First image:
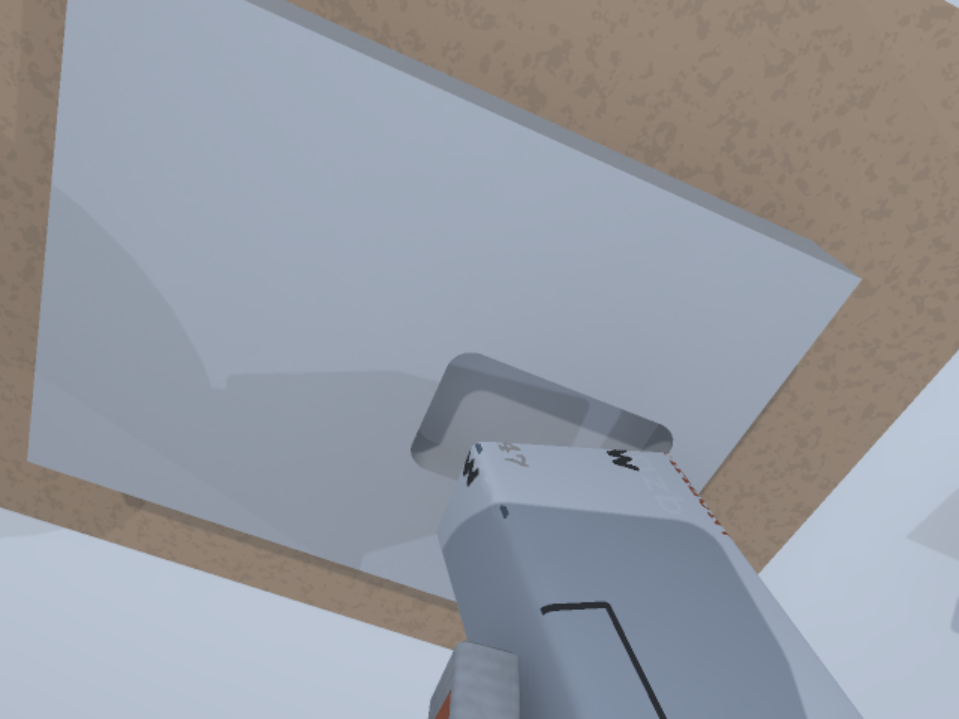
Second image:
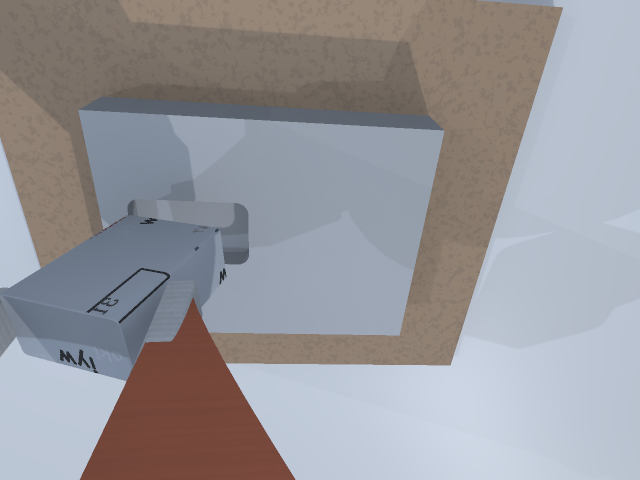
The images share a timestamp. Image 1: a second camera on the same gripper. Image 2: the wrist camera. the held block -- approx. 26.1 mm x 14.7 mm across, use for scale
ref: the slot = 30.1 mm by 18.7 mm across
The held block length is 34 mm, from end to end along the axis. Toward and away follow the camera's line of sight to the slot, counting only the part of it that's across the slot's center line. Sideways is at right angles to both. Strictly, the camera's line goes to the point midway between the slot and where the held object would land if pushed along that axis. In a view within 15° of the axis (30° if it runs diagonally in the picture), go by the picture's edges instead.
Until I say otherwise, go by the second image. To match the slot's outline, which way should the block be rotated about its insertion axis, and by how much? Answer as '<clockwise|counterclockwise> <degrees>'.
clockwise 5
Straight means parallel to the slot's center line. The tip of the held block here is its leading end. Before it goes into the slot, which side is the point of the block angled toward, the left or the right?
It's angled toward the right.
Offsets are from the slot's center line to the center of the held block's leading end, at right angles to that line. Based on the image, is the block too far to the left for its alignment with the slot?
Yes
